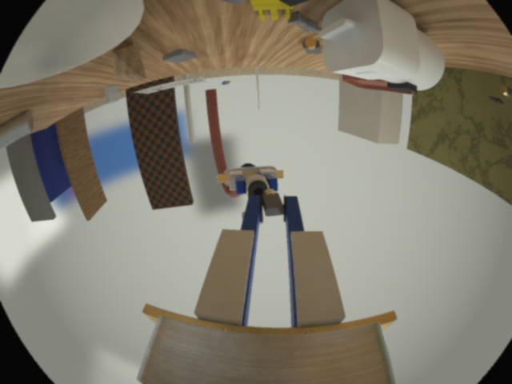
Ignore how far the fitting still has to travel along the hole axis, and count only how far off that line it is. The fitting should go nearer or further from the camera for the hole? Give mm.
Further, 9 mm.

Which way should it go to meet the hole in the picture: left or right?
Left

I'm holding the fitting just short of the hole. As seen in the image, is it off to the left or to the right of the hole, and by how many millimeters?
To the right, 11 mm

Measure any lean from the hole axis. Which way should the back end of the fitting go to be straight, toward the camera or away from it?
Toward the camera, by 5.6°.
